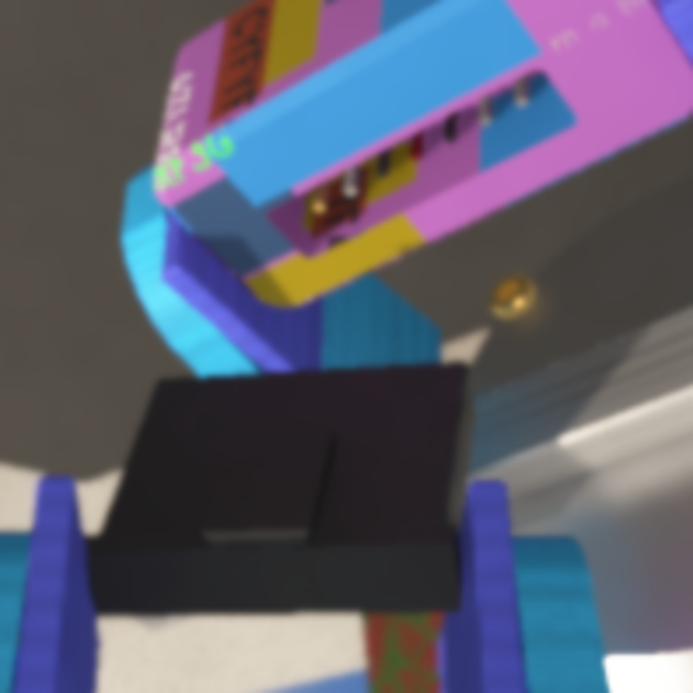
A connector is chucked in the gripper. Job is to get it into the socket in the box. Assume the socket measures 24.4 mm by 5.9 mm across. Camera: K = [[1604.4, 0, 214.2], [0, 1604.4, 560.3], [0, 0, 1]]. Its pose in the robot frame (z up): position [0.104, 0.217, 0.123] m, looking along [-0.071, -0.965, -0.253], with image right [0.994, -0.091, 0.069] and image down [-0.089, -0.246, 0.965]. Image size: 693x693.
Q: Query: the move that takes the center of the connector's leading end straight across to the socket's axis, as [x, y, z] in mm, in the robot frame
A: [7.3, 9.9, -3.1]
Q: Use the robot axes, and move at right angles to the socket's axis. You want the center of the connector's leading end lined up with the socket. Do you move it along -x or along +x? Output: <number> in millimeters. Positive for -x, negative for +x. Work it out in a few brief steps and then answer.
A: Move right ≈ 6.3 mm, along [0.99, -0.03, 0.16]
Move to the far side ≈ -11.0 mm, along [-0.09, -0.92, 0.38]
x: 6.3 × 0.99 + -11.0 × -0.09 = 7.2 mm
=> -7.2
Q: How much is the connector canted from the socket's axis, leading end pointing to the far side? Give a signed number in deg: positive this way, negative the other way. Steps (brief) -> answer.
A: Leading end at (313, 397)
20 mm back along its center line: (268, 574)
If it were straight, that would be at (293, 612)
The difference has a component of 31.7 px to the near side
At about 8.61 px/mm, that's 31.7 / 8.61 = 3.7 mm
Its tail end leans asin(3.7 / 20) = 11° that way, so its leading end points to the far side
=> 11
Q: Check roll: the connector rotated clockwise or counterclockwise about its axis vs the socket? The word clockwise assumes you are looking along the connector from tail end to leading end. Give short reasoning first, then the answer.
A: Across its leading end, its midline runs from (163, 405) to (473, 388)
Matched to the socket, that would run from (190, 455) to (450, 332)
So it's rolled about 25° clockwise
=> clockwise
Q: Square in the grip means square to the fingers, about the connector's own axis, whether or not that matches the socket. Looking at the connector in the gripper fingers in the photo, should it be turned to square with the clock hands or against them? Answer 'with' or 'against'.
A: with
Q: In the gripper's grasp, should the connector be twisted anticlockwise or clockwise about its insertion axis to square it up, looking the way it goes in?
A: Clockwise
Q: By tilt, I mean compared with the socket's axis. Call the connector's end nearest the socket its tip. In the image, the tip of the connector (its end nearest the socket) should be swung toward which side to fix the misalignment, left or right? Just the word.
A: left
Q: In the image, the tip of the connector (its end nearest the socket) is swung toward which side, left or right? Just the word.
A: right
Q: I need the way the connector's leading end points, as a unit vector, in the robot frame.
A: [0.20, -0.55, -0.81]
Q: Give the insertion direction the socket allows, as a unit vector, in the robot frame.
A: [0.14, -0.39, -0.91]
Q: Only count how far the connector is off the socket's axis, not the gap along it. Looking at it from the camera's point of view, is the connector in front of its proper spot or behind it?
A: behind
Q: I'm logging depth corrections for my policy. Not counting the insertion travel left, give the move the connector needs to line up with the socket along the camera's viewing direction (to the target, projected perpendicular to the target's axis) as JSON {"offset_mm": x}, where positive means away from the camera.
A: {"offset_mm": -11.0}
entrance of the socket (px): (415, 170)
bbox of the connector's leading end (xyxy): [155, 357, 476, 433]
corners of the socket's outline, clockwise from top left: (262, 213), (540, 65), (581, 122), (306, 260)
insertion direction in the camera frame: [0.11, -0.80, 0.59]
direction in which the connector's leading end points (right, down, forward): [0.20, -0.66, 0.72]
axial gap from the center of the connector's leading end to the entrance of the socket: 13.5 mm
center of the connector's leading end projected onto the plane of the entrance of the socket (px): (325, 273)
